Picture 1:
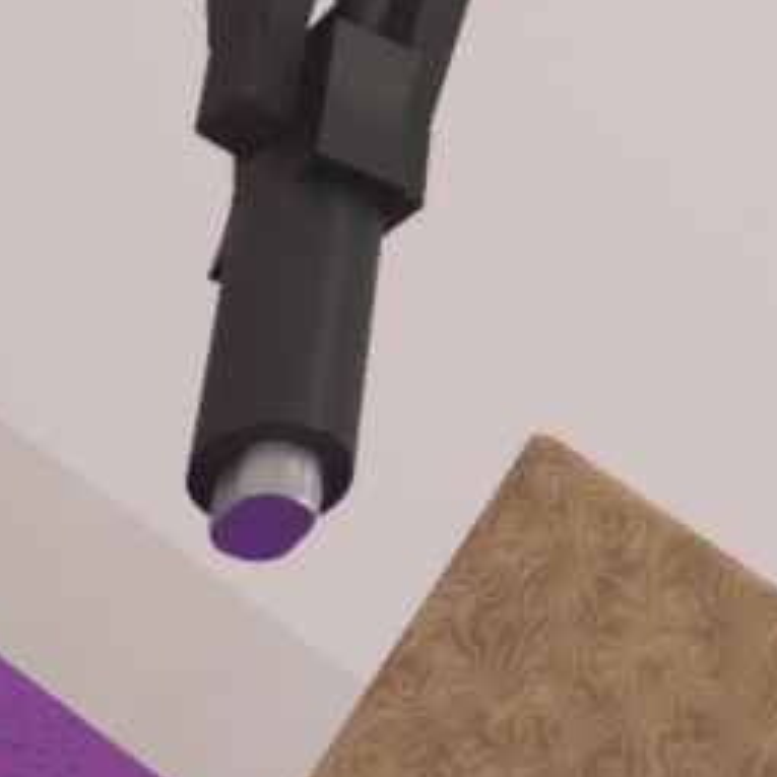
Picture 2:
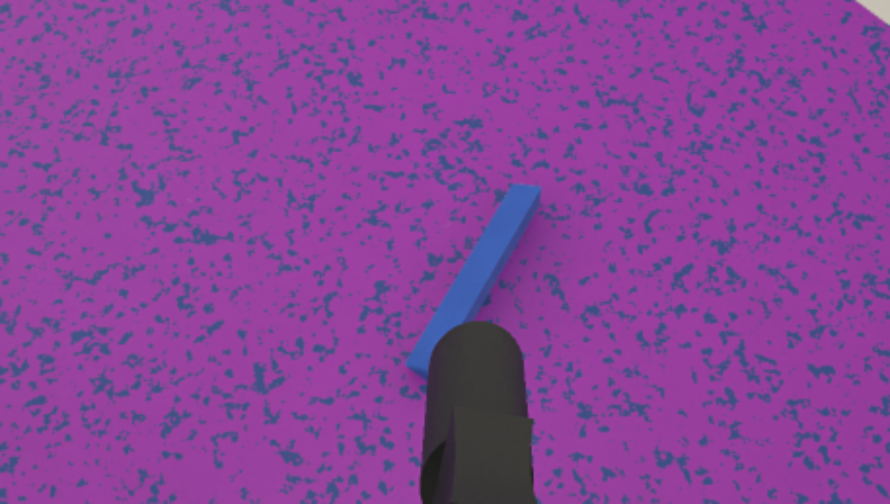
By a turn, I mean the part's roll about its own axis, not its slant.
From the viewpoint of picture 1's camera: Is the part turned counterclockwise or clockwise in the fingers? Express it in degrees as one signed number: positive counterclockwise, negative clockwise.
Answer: 11

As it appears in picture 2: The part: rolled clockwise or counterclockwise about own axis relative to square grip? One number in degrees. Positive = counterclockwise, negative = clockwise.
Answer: -11

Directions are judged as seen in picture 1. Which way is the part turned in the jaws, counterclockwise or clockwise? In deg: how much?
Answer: Counterclockwise, 11°
